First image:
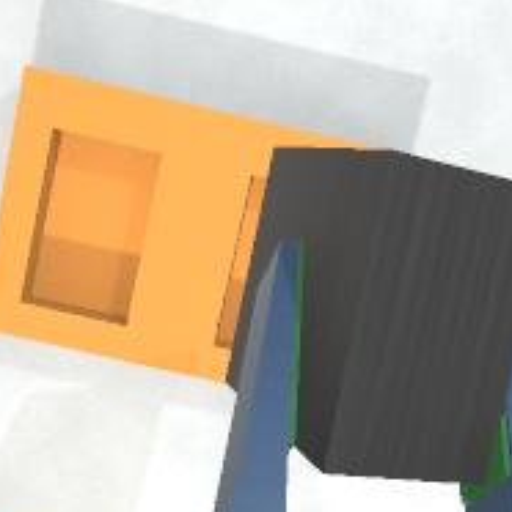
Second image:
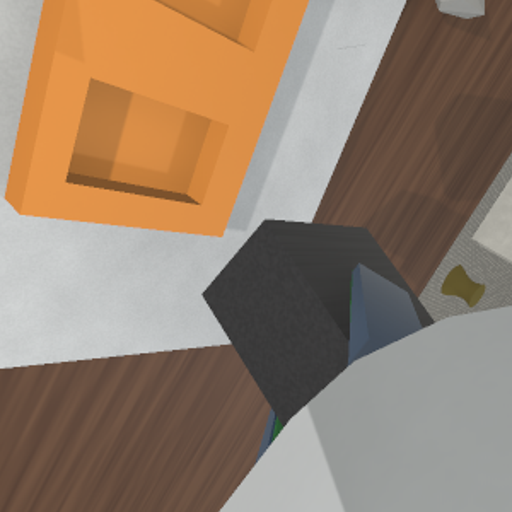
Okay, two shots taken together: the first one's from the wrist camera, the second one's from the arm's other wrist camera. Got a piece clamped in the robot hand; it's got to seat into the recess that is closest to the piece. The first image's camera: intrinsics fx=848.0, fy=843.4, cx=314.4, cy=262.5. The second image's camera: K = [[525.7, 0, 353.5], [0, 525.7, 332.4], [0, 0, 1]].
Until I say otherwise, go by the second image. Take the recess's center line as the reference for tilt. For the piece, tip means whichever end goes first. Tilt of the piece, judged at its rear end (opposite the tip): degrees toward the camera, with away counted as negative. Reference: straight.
-12°
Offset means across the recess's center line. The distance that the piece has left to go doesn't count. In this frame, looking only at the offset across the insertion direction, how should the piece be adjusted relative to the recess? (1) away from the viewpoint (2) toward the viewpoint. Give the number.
2
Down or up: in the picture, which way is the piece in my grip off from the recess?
down
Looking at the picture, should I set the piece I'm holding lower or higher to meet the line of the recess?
higher
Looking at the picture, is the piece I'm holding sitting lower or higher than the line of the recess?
lower
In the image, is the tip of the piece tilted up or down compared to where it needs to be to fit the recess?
up
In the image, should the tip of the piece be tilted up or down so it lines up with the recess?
down
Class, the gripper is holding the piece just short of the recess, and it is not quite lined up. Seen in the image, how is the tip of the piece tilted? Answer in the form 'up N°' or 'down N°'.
up 19°
